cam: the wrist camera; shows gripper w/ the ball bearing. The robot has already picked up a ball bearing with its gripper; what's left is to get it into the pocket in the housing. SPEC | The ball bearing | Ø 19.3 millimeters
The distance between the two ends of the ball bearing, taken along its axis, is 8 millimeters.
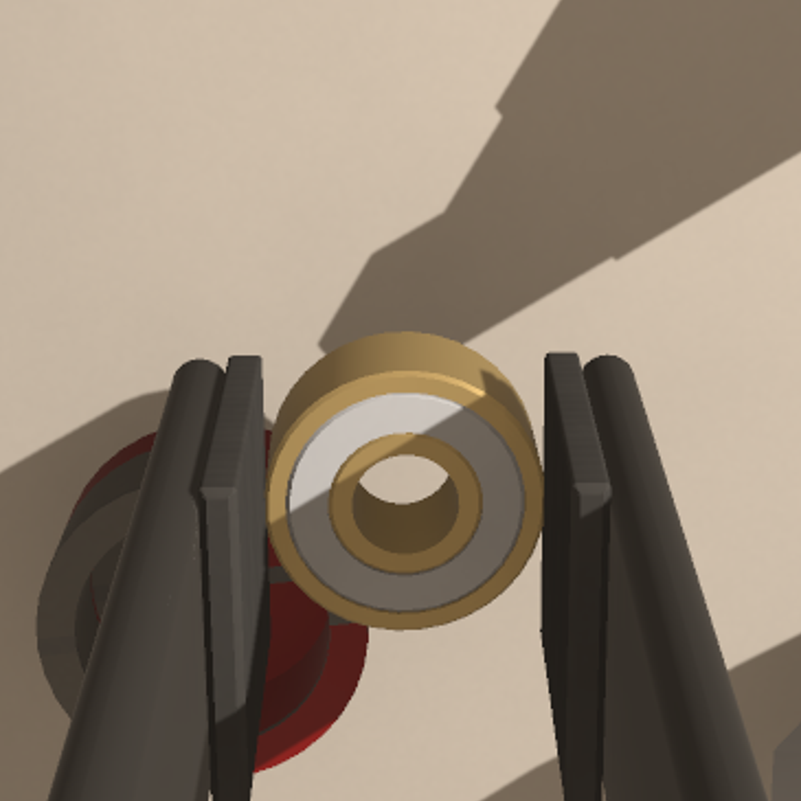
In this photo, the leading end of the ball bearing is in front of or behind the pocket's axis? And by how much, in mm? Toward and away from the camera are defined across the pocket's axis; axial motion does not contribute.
18 mm in front

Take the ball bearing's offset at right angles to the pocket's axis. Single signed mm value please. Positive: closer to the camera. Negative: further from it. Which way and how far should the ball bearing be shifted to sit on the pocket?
-18

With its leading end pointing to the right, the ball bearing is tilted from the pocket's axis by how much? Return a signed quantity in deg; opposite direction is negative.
-2
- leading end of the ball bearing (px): (402, 457)
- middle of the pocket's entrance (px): (202, 632)
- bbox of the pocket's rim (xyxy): [74, 515, 329, 746]
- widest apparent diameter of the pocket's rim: 255 px
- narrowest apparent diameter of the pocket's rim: 229 px
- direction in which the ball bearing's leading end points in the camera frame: [-0.04, -0.23, 0.97]
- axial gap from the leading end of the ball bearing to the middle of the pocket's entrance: 4 mm
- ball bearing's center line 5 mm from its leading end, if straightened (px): (402, 486)
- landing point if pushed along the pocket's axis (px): (402, 434)
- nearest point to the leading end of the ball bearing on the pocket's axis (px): (196, 660)
